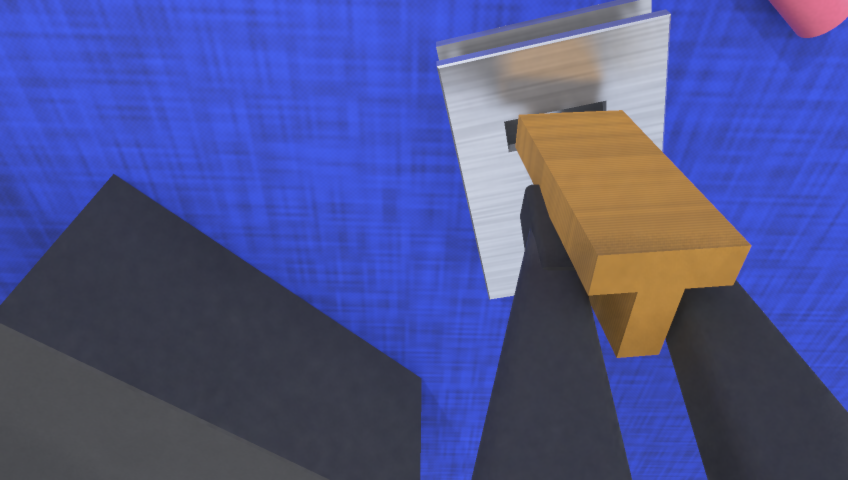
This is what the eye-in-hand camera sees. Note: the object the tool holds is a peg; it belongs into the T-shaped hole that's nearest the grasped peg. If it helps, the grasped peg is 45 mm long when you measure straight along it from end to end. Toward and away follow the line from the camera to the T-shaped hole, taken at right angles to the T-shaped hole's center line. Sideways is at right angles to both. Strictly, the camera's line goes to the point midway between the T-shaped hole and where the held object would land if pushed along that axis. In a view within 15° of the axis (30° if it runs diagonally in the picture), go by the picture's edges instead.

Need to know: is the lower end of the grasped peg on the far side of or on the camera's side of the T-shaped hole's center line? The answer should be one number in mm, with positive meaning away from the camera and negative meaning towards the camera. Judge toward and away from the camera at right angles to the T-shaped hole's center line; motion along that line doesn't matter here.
-4.2
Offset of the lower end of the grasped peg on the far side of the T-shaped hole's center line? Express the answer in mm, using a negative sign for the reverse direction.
-4.2
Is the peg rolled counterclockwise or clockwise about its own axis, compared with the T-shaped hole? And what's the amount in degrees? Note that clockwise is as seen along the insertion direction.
clockwise, 13°
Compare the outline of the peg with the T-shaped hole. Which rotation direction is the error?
Clockwise
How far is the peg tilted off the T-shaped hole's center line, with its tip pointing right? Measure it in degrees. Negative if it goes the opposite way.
-6
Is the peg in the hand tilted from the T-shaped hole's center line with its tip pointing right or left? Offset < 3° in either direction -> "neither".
left
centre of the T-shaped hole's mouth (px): (558, 154)
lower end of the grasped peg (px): (563, 159)
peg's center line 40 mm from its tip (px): (640, 284)
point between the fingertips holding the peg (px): (596, 201)
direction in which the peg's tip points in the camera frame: [-0.10, -0.60, 0.79]
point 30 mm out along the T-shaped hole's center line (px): (588, 235)
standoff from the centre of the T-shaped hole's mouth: 9.0 mm
